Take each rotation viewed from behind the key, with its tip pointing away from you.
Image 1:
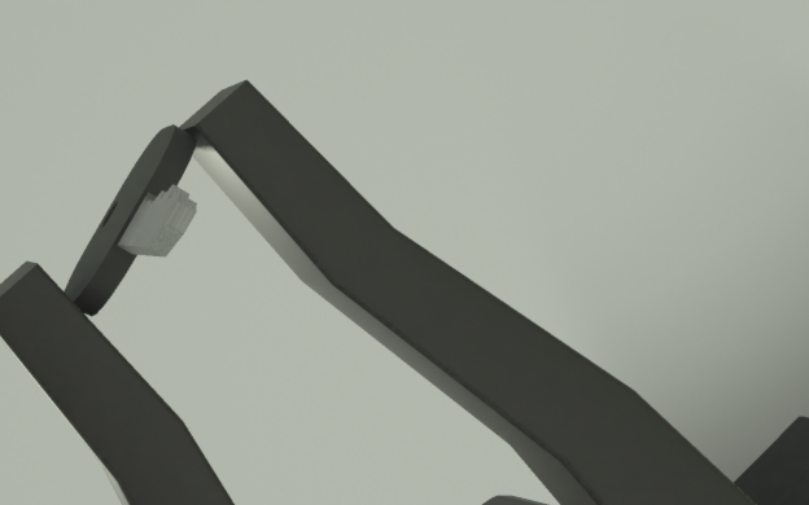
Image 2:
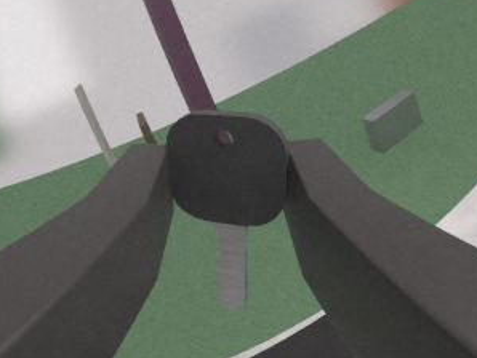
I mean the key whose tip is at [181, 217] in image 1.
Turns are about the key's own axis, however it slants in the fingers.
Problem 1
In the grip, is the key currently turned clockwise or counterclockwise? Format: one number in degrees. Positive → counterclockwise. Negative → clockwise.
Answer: -18
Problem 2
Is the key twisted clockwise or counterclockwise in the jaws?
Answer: Clockwise
